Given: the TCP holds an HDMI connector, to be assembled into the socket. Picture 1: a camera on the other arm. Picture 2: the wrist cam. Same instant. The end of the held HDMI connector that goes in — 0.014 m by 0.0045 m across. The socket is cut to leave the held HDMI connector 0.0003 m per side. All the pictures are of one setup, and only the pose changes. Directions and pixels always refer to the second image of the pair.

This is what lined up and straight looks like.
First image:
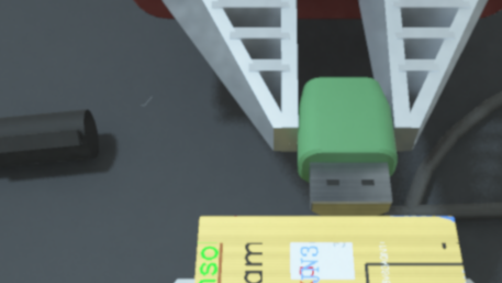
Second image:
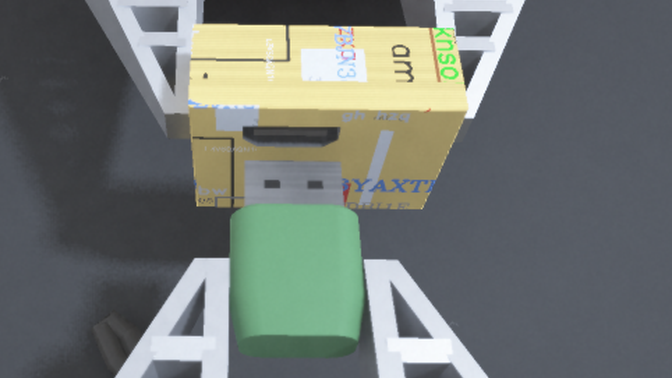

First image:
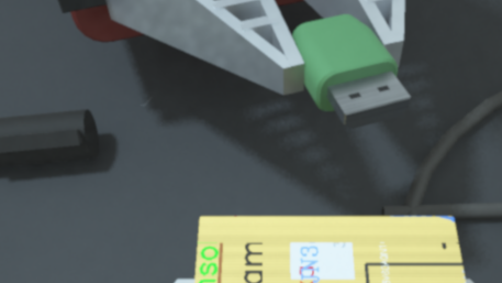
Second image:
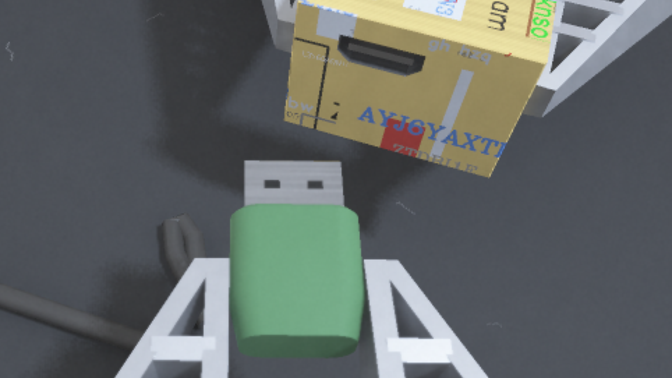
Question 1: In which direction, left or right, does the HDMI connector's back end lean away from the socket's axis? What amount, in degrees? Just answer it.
Right, 20 deg
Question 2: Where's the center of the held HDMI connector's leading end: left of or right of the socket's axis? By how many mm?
Left, 7 mm
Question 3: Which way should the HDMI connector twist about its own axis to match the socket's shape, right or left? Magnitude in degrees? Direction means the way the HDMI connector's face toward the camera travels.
0 deg
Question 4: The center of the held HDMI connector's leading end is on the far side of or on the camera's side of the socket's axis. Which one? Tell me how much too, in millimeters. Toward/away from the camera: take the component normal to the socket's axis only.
Far side, 1 mm

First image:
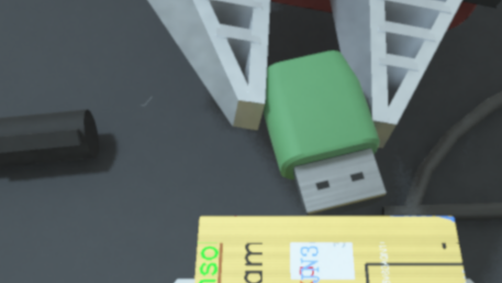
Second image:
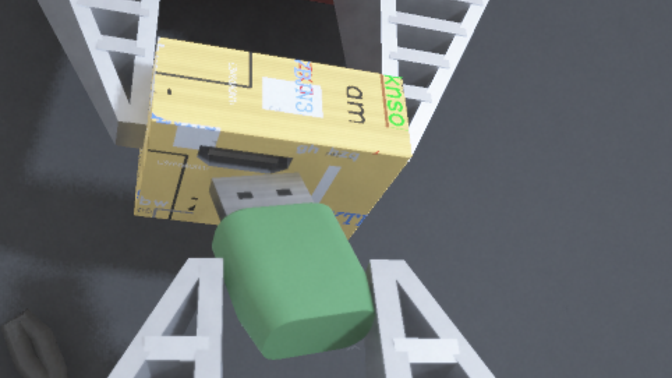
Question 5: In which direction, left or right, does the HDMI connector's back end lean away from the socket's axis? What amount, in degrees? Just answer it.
Right, 18 deg
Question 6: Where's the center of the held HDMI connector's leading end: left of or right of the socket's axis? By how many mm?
Right, 1 mm
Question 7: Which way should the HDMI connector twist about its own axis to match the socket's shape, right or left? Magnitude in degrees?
Left, 1 deg
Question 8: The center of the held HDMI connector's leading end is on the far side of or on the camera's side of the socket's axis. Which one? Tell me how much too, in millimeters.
Camera's side, 1 mm

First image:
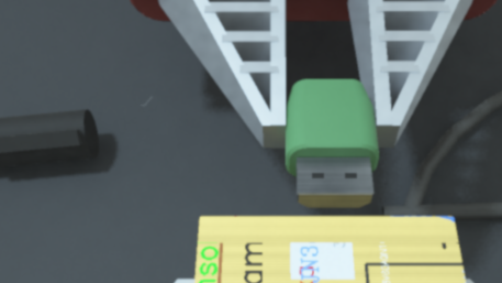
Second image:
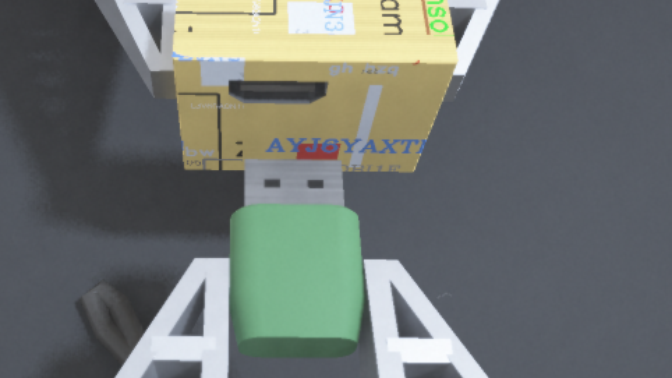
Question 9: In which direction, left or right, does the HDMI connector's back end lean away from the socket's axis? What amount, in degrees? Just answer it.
0 deg
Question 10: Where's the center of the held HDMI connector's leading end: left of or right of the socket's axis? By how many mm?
Right, 2 mm
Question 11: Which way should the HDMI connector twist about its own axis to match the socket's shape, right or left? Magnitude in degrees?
0 deg
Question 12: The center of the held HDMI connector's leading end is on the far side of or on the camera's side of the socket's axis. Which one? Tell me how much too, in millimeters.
Far side, 4 mm
